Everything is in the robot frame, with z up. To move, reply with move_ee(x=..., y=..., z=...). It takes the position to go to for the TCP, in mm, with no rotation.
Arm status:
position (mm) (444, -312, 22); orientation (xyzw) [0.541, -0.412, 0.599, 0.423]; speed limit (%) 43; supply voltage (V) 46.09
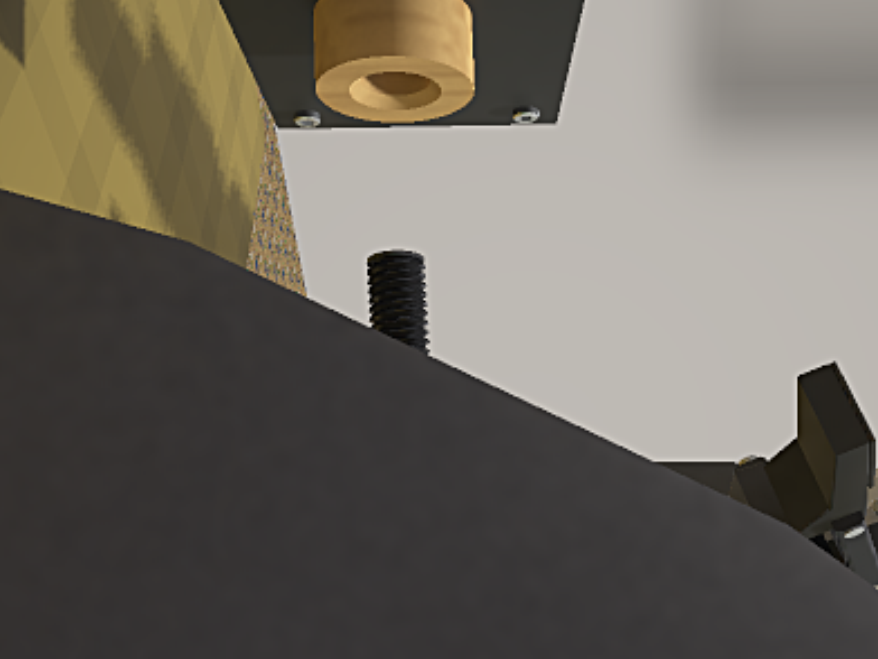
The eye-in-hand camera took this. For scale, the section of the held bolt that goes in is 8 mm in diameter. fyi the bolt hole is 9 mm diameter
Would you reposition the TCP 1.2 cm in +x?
move_ee(x=456, y=-312, z=22)
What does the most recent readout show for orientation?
[0.541, -0.412, 0.599, 0.423]
